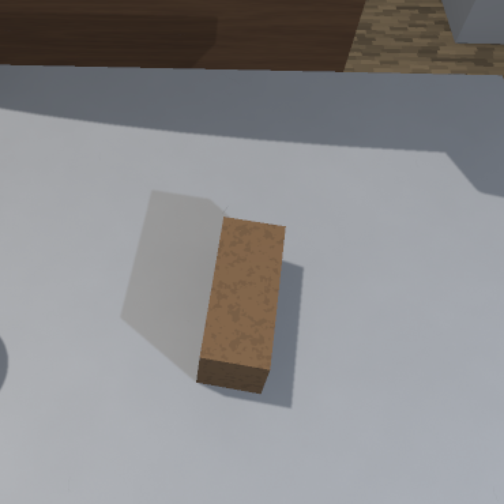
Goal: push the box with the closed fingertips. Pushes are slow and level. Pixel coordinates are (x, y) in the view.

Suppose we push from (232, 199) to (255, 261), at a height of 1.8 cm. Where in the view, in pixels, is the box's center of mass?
(241, 303)

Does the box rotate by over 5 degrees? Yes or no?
Yes
